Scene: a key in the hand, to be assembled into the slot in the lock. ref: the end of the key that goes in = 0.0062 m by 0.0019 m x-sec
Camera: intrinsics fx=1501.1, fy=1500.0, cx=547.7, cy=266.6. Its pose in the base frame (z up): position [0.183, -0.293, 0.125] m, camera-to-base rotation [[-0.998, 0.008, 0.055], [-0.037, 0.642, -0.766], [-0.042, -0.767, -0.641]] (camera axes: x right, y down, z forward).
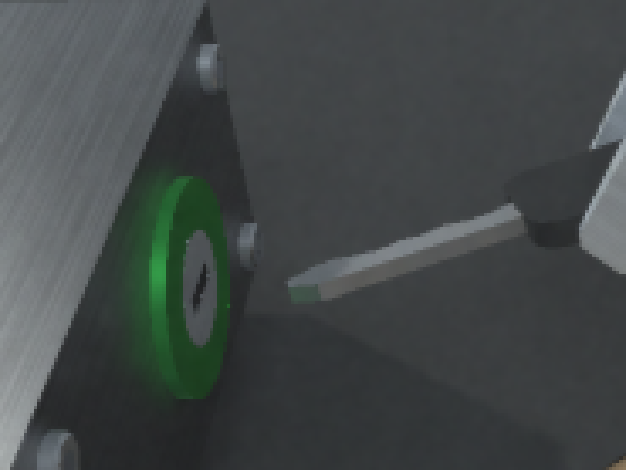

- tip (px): (289, 292)
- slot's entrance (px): (199, 288)
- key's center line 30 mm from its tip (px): (558, 203)
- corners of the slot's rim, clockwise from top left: (204, 259), (208, 276), (195, 317), (190, 300)
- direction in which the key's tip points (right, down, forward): [-0.94, 0.32, -0.14]
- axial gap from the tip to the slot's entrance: 9.1 mm
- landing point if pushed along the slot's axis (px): (203, 293)

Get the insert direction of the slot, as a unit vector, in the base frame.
[1.00, 0.00, 0.00]

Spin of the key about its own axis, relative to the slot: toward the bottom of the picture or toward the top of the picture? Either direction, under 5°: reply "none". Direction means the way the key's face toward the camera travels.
up

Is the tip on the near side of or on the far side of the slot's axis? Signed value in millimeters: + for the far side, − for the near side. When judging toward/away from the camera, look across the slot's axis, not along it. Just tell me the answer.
+1.5

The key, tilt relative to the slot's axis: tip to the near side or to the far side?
near side

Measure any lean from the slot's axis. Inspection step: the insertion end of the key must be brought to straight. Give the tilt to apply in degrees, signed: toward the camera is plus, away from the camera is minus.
-11.5°

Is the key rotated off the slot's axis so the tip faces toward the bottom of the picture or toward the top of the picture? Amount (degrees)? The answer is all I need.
down, 18.3°

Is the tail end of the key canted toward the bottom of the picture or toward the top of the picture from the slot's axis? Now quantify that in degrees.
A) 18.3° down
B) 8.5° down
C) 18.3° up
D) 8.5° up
C
